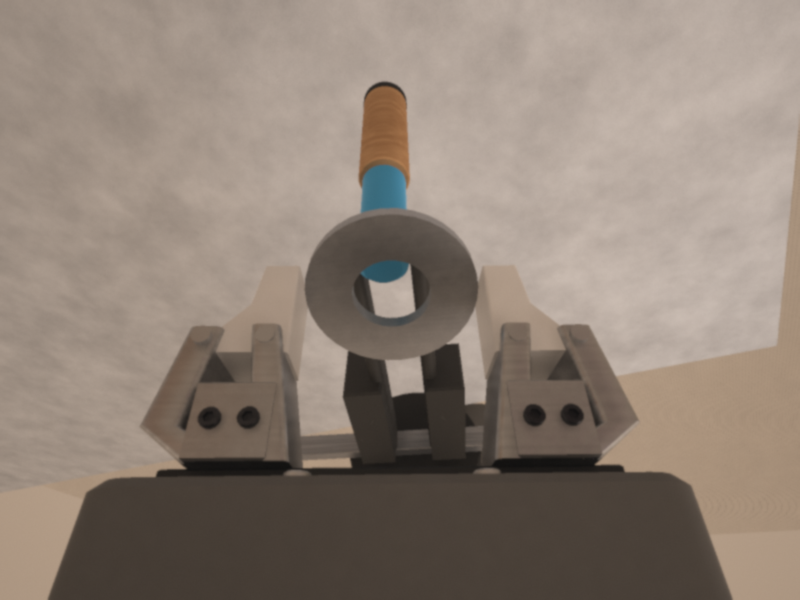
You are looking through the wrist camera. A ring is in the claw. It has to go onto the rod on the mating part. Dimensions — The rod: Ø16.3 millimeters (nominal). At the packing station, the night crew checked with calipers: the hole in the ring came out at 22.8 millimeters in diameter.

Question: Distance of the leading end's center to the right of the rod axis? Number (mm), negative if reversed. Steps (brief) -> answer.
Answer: Leading end at [391, 286], rod at [383, 269]
Gap along the axis ≈ 8.9 mm
Pushed straight on, it lands at [391, 265]
Its miss has a component of 8.6 px to the right
Scale that way ≈ 3.22 px/mm
Offset = 8.6 / 3.22 = 2.7 mm
Final answer: 2.7

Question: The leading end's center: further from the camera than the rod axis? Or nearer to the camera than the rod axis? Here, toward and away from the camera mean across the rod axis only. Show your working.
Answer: Leading end at [391, 286], rod at [383, 269]
Gap along the axis ≈ 8.9 mm
Pushed straight on, it lands at [391, 265]
Its miss has a component of 4.7 px nearer to the camera
Scale that way ≈ 2.25 px/mm
Offset = 4.7 / 2.25 = 2.1 mm
Final answer: nearer

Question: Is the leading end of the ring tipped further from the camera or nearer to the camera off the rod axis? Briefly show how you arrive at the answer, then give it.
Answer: Leading end at [391, 286]
10 mm back along its center line: [391, 305]
If it were straight, that would be at [391, 313]
The difference has a component of 6.1 px nearer to the camera
At about 2.24 px/mm, that's 6.1 / 2.24 = 2.7 mm
Its back end leans asin(2.7 / 10) = 16° that way, so its leading end points further from the camera
Final answer: further

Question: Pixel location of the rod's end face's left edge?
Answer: [363, 269]

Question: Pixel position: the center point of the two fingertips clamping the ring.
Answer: [391, 283]

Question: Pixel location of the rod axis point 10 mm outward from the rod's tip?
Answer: [382, 294]

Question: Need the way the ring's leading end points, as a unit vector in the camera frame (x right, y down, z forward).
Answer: [-0.02, -0.56, 0.83]

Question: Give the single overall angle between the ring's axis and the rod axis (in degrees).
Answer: 16
